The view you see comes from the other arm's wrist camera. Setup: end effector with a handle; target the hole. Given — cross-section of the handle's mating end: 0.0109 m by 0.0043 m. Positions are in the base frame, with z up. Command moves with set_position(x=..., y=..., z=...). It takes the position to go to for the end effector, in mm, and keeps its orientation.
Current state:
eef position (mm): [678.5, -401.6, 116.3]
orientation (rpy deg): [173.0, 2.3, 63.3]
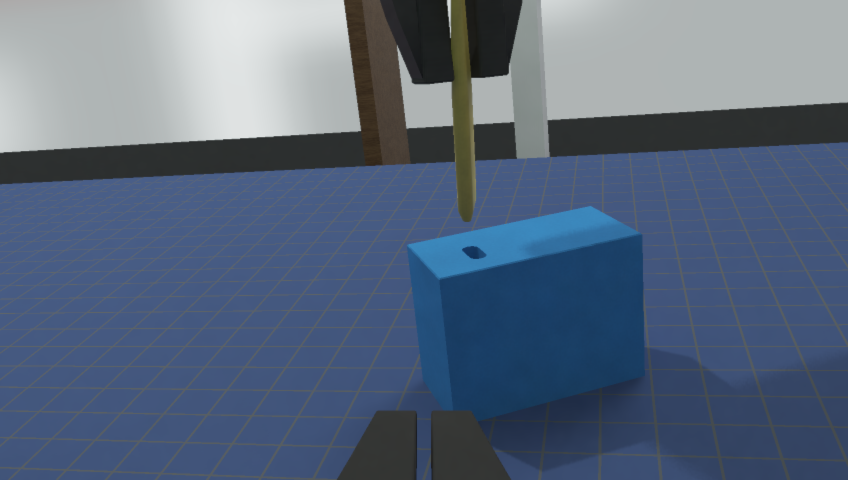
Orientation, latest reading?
[173.0, 2.3, 63.3]

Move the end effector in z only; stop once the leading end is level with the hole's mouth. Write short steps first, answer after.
Now at [678.5, -401.6, 116.3]
Move by [0.0, 0.0, -24.1]
x: 678.5 + 0.0 = 678.5
y: -401.6 + 0.0 = -401.6
z: 116.3 - 24.1 = 92.2
Answer: set_position(x=678.5, y=-401.6, z=92.2)
